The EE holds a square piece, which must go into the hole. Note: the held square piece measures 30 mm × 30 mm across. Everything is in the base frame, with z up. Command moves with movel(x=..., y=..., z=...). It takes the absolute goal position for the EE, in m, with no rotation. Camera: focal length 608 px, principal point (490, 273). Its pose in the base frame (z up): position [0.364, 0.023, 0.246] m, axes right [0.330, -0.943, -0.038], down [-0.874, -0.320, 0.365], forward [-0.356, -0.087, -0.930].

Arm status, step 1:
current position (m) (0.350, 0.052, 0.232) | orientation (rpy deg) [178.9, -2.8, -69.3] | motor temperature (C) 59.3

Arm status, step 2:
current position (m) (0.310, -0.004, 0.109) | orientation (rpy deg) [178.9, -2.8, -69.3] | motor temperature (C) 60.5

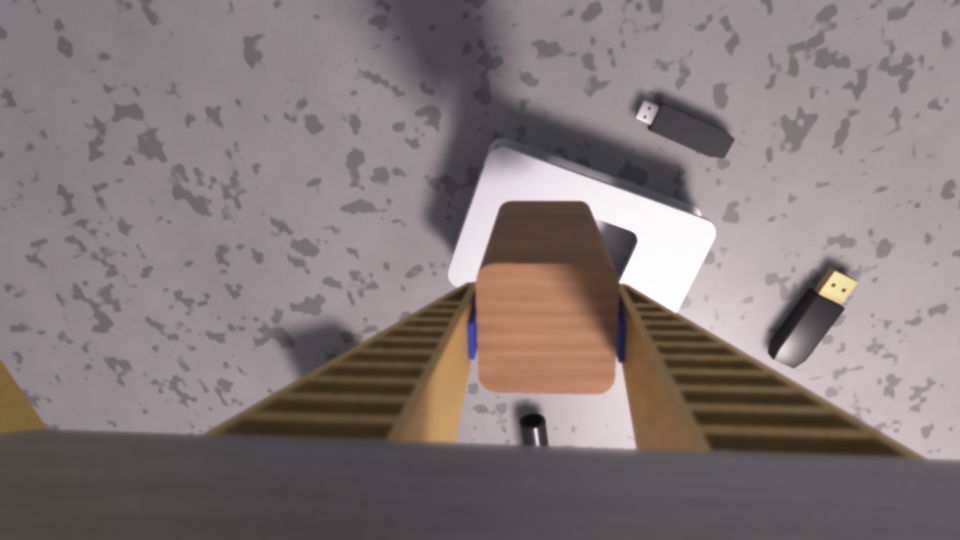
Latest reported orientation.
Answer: [178.9, -2.8, -69.3]
